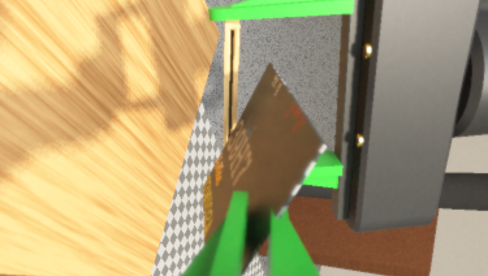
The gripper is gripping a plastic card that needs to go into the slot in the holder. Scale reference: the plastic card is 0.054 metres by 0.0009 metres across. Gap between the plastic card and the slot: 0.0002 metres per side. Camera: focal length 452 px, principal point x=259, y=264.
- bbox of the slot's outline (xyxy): [227, 33, 234, 173]
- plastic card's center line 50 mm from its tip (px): x=245, y=182

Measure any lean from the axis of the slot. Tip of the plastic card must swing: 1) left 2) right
2

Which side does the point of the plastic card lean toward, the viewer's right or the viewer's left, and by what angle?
The viewer's left, 3°
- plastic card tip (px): x=235, y=128

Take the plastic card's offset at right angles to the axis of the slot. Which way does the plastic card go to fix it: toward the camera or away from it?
Toward the camera, 6 mm.

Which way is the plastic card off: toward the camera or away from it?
Away from the camera, 6 mm.
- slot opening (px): x=230, y=109

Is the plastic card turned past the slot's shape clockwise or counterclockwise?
clockwise

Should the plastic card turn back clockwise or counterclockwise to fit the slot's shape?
counterclockwise

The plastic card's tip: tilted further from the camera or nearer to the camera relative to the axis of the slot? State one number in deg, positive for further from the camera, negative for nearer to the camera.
+1

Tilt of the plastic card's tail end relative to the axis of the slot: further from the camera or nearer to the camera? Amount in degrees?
nearer, 1 deg

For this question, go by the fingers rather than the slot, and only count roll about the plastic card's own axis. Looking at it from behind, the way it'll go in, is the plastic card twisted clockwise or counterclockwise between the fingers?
clockwise

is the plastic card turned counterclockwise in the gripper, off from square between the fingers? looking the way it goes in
no
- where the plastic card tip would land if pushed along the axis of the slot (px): x=235, y=126

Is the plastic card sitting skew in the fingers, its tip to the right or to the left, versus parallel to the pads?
left
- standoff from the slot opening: 3 mm
